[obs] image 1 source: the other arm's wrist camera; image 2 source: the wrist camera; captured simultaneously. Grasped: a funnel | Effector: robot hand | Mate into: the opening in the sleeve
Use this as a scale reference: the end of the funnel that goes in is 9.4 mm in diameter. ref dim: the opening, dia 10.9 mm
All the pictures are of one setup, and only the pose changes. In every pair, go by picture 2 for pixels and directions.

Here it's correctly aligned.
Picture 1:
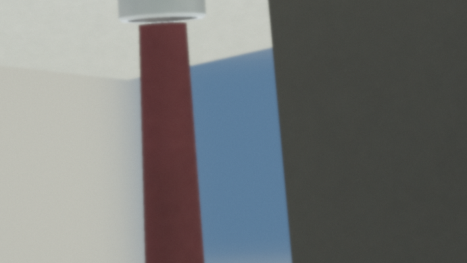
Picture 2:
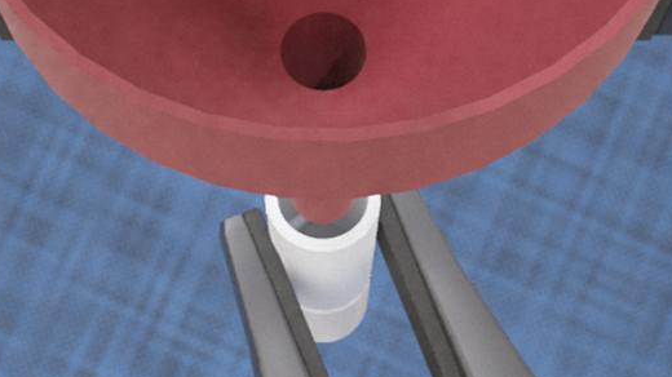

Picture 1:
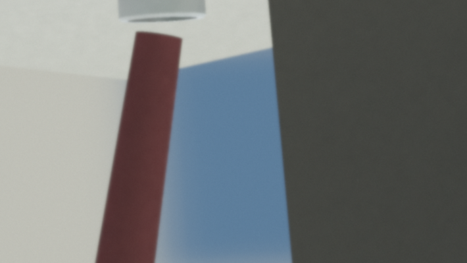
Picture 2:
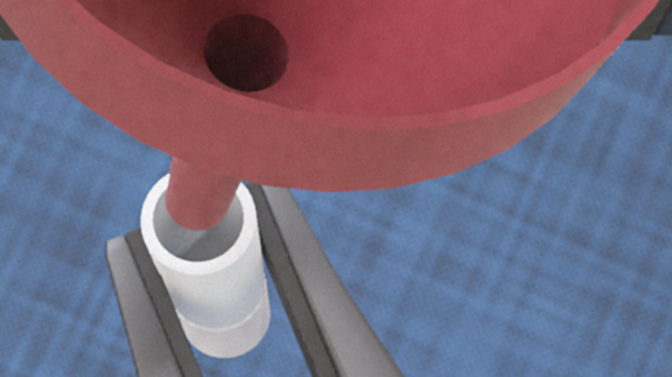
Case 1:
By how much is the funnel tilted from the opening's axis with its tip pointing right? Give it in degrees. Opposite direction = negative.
-11.7
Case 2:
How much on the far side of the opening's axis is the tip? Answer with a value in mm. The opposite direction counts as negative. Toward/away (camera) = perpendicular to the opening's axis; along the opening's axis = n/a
1.4
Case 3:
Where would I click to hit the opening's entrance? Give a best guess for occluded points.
(198,218)
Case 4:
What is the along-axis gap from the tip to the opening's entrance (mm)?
2.3 mm

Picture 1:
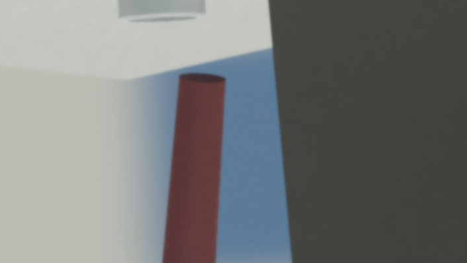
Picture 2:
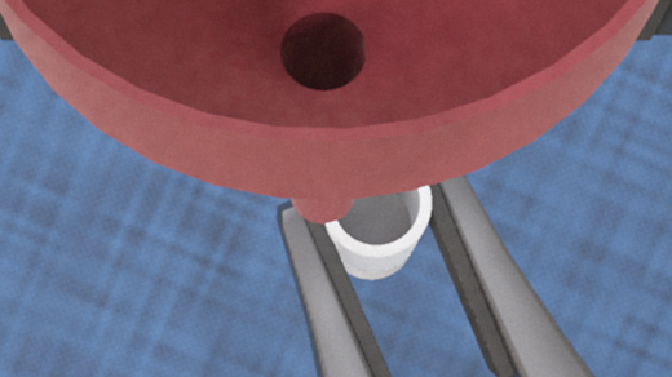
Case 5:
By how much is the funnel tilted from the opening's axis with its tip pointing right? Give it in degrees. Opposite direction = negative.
-1.3
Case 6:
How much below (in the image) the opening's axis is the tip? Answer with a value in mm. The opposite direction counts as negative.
0.0
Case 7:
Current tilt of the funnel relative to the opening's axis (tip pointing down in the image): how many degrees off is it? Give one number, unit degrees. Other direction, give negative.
12.4
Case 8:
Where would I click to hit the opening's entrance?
(376,202)
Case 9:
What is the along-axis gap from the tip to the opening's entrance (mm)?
9.3 mm

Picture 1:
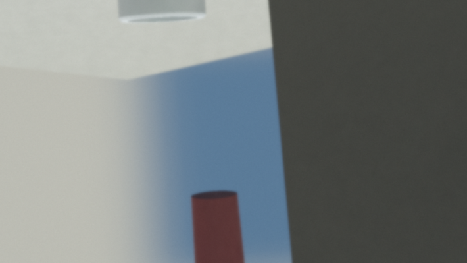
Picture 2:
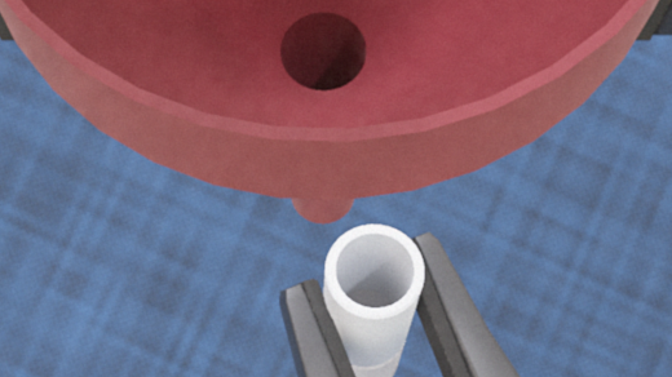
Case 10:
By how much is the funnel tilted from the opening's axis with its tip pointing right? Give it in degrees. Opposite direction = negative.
0.9
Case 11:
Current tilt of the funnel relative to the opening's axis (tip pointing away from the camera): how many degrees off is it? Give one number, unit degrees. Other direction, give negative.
1.8
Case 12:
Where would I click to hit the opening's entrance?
(374,270)
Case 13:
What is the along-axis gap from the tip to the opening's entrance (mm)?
28.2 mm

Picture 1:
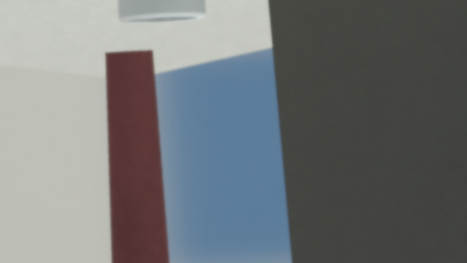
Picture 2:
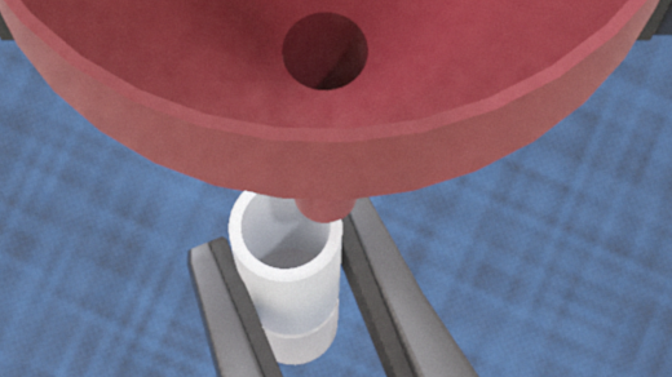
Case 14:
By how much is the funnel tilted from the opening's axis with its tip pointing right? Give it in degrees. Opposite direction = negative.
0.2
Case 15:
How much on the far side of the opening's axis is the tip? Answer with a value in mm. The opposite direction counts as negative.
2.4
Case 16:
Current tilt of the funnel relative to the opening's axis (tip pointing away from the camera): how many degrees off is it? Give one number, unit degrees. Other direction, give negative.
0.0
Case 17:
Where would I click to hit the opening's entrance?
(285,226)
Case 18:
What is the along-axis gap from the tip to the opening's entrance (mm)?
4.6 mm
